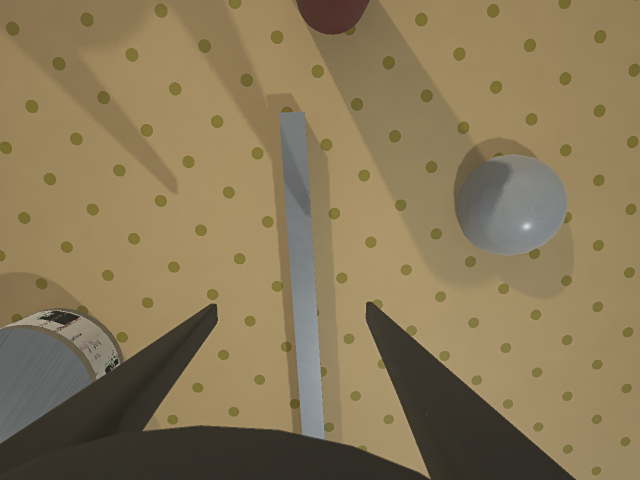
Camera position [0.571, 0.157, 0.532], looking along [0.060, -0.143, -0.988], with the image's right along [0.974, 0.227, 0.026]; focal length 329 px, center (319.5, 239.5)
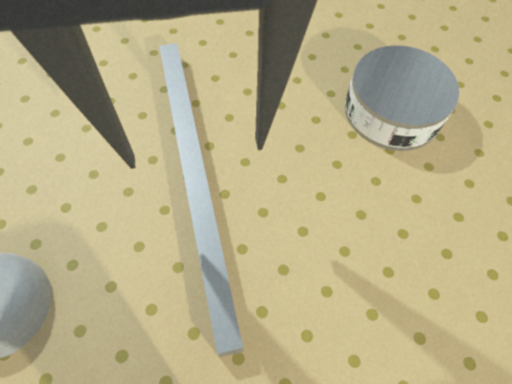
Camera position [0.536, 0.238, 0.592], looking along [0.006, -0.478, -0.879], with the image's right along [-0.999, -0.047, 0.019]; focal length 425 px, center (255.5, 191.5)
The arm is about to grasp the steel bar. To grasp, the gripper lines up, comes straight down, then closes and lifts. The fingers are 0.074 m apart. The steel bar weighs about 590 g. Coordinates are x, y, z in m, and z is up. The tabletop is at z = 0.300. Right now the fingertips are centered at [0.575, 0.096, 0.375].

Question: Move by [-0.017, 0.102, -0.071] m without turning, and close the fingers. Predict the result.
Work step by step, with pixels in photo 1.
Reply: Open fingertips: [249, 124] and [360, 124]
Their height above the table: 0.004 m
Way in: clear.
The fingers overlap it by 0.013 m from their tips.
Width at the pads: 0.016 m
Once gripped, the pads press on it head-on.
Weight: about 590 g
Center of mass: [305, 312], 0.131 m horizontally from the middle of where it's gripped
That's more twist than the pads can resist.
Answer: It swings in the fingers, since they grip too far from its center of mass.

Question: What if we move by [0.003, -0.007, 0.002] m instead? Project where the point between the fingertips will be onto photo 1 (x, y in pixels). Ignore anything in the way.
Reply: [294, 328]

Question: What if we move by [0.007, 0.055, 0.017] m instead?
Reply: [334, 209]

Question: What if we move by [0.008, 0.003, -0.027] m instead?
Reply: [309, 292]

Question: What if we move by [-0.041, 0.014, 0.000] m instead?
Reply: [215, 266]
